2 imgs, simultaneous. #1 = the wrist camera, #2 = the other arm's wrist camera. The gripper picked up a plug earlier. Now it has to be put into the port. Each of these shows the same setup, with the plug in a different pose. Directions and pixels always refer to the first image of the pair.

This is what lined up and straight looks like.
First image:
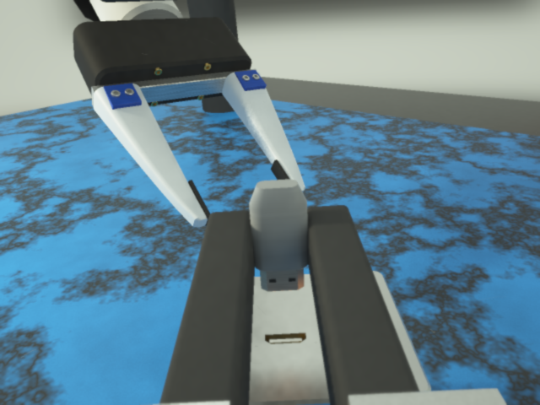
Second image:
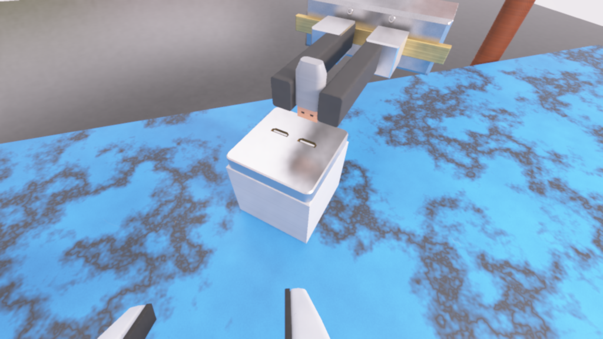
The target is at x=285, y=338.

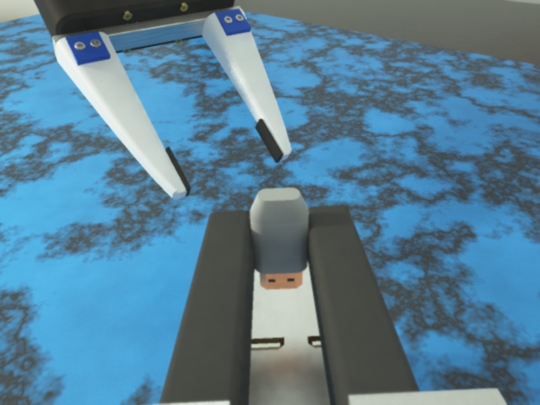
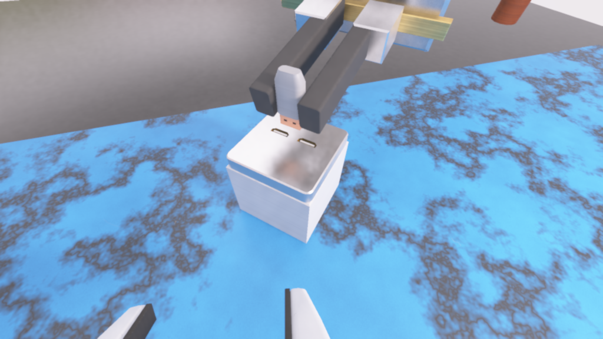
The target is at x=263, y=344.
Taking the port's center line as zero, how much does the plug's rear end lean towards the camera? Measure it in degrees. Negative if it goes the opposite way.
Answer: -1

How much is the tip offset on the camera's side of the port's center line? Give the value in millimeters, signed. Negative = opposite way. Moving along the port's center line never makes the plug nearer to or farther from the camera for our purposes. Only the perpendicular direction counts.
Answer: -8.9

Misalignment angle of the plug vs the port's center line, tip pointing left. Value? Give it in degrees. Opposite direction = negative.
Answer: 1

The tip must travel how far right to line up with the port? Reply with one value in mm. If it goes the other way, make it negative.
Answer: -7.4
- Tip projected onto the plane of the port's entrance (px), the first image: x=283, y=321
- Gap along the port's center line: 19.0 mm

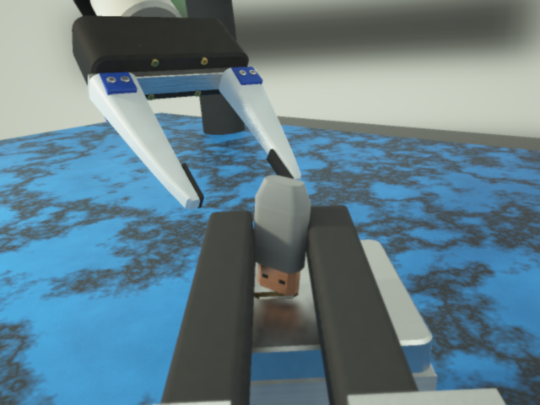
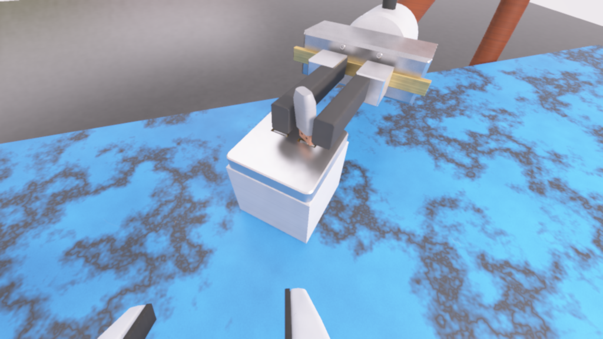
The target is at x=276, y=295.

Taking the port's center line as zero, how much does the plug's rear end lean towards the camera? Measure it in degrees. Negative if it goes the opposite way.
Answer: 1

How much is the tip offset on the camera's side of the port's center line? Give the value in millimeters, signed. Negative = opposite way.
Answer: 0.0

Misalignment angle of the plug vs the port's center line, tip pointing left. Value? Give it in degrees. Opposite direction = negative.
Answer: 7

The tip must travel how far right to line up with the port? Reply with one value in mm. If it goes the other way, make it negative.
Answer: -0.1
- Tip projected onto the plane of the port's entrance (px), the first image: x=276, y=295
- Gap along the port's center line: 2.7 mm

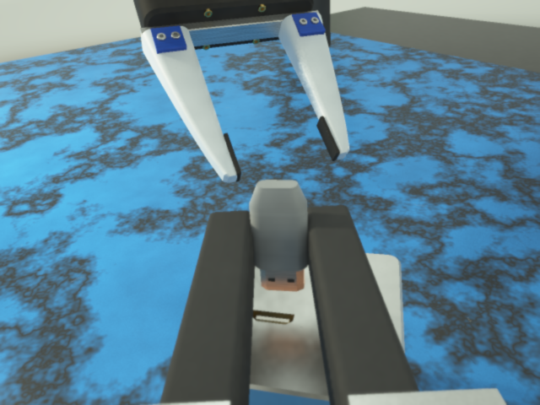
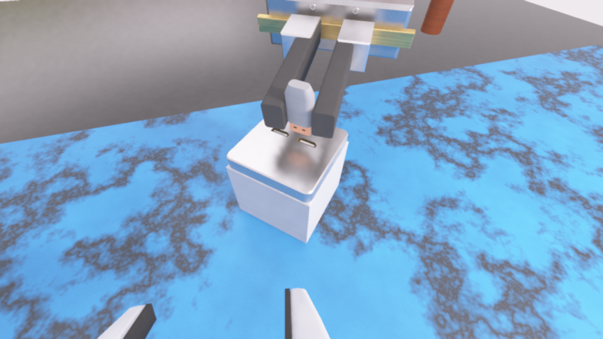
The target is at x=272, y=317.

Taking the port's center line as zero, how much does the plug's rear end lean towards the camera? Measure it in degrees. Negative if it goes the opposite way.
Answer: -7

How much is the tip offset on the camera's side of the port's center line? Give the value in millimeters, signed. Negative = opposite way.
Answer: -2.0

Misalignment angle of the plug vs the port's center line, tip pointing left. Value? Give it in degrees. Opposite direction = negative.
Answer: 1

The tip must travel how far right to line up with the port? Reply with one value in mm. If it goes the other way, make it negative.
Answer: -4.3
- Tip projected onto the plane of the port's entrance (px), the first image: x=284, y=311
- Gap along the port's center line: 11.3 mm
